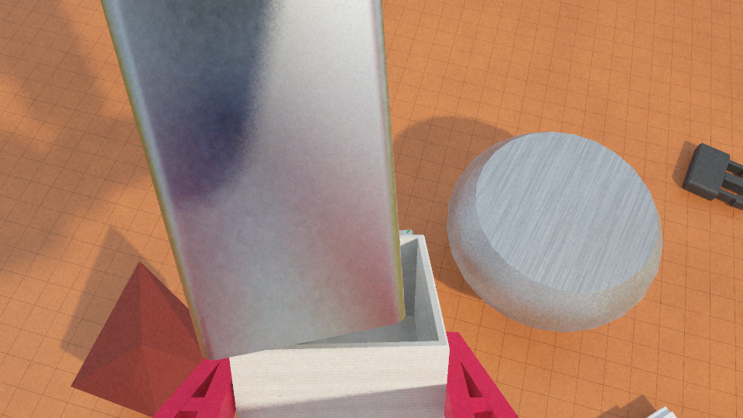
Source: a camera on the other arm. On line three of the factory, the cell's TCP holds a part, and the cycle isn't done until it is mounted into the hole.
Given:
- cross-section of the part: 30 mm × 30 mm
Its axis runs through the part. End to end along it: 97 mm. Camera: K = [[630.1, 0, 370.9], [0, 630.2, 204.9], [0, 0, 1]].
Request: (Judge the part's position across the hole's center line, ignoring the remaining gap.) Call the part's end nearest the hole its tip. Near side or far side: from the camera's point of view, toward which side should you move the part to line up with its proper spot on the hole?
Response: Far side
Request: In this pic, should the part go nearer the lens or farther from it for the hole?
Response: Farther
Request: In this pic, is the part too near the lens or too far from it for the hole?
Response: Too near
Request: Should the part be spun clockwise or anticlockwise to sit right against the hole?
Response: clockwise
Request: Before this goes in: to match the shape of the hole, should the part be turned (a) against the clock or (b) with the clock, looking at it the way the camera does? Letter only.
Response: b
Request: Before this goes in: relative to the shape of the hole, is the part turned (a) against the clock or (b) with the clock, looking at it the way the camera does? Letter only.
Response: a
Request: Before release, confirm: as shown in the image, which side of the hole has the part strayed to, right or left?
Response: Left
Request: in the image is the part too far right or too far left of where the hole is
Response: too far left
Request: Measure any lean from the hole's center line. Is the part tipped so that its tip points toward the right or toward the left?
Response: Its tip points toward the right.
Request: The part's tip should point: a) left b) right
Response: a
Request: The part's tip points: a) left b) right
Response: b
